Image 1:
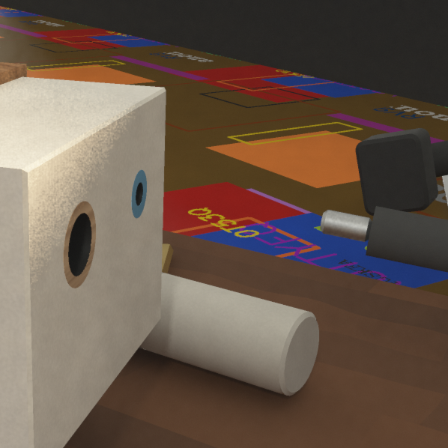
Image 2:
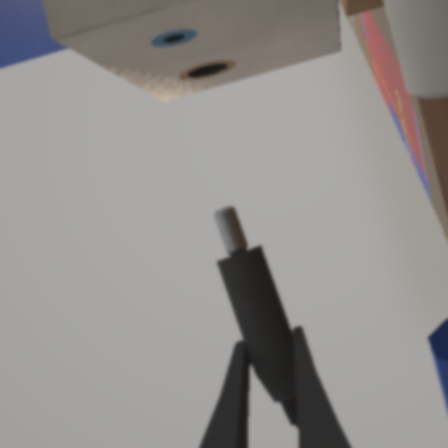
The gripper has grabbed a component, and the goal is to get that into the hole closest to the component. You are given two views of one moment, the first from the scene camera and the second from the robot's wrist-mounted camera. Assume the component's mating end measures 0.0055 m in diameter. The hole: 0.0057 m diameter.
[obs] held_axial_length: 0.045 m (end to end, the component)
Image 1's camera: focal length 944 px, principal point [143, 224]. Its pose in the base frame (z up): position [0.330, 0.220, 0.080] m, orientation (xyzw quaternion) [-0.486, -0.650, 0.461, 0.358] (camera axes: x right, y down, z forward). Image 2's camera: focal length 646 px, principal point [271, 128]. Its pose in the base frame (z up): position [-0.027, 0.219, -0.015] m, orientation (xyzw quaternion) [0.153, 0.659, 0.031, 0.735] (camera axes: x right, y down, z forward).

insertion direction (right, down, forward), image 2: [-0.25, -0.96, 0.14]
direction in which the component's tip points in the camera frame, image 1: [-0.95, -0.20, 0.25]
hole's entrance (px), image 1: [139, 194]
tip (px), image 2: [223, 208]
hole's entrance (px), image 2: [174, 38]
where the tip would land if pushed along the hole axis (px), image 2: [180, 36]
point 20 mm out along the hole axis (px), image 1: [220, 202]
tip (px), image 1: [321, 220]
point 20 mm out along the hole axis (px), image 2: [193, 115]
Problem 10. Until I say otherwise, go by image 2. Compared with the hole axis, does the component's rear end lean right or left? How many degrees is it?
right, 5°
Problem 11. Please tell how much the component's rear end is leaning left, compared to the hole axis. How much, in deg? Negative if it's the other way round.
-5
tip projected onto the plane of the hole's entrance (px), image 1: [139, 200]
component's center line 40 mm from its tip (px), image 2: [281, 374]
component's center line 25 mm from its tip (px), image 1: [435, 243]
